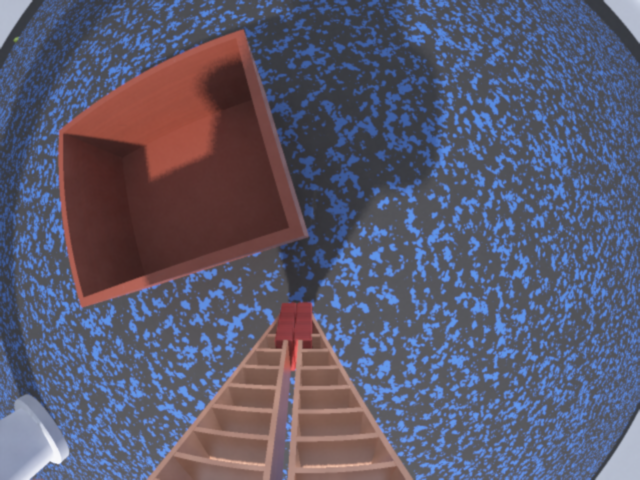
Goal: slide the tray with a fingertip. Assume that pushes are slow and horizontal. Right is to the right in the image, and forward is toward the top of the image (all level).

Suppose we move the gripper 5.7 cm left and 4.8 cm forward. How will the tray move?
It slides, and turns clockwise by about 10° (seen from above).
